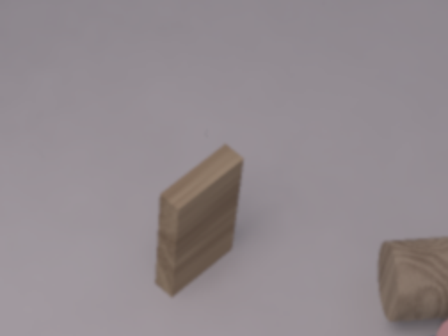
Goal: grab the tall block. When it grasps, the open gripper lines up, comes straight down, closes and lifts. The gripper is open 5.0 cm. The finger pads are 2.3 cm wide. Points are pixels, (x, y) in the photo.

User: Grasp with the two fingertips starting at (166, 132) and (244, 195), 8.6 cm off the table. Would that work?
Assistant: No.
